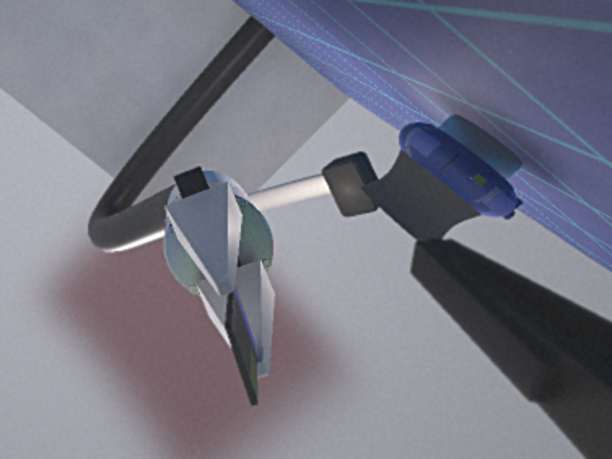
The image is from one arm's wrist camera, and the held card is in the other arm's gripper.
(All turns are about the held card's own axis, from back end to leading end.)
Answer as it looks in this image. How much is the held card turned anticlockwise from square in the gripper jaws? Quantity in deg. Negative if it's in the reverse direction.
-4
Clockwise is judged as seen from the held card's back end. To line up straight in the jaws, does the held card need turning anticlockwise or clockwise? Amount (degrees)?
4° clockwise
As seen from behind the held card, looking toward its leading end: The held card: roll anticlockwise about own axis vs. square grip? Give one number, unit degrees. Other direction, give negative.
4
